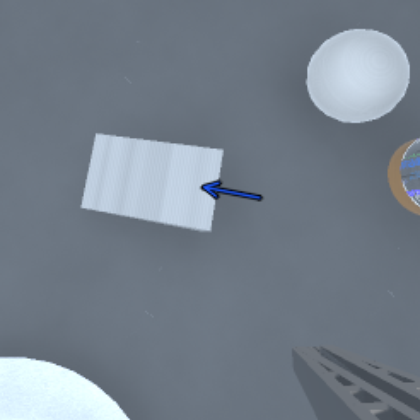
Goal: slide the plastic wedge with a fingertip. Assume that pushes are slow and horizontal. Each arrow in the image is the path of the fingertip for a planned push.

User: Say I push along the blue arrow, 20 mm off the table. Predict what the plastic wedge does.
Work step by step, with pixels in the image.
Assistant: The push goes from (259, 197) to (204, 187).
In the image, it goes mostly left.
The center of mass is at (165, 183).
The push's line passes through the center of mass.
Pushing left, through the center of mass, slides it with almost no turn.
Answer: It slides along with almost no turn.
